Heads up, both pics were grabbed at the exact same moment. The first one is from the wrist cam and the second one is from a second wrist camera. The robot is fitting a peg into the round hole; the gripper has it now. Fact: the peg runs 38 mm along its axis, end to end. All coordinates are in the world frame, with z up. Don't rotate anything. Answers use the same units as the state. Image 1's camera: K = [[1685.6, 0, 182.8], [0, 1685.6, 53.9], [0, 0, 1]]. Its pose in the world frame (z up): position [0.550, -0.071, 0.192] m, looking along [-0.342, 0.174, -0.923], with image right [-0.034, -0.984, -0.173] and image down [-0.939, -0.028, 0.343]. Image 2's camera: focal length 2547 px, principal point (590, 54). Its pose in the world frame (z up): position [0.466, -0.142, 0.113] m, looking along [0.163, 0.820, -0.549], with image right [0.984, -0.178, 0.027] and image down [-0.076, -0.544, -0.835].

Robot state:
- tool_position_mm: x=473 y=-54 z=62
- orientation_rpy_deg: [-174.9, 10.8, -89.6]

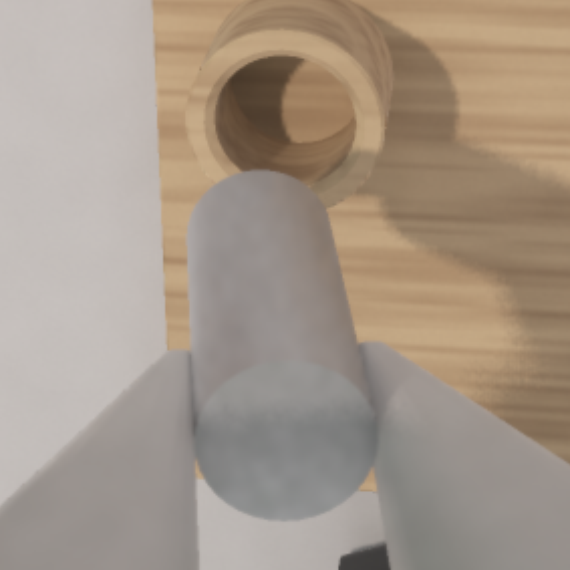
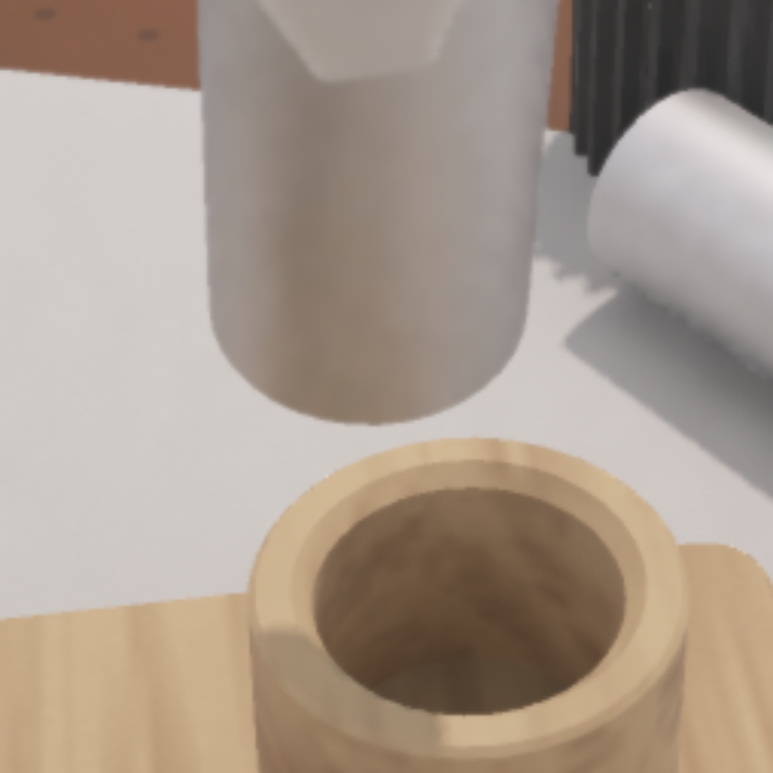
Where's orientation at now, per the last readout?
[-174.9, 10.8, -89.6]
